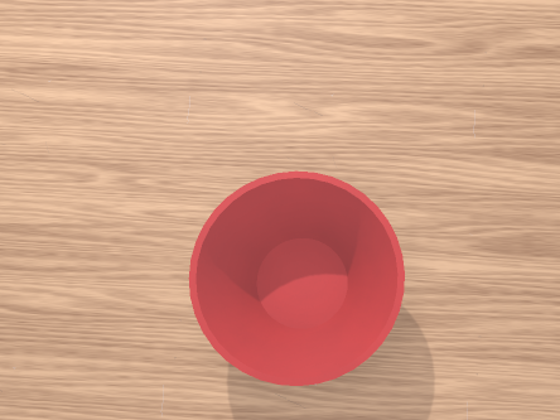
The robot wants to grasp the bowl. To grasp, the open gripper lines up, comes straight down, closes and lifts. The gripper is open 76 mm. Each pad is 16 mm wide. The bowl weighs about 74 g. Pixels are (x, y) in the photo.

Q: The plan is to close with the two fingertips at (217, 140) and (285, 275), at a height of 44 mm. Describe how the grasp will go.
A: The fingers miss it, and close on air.
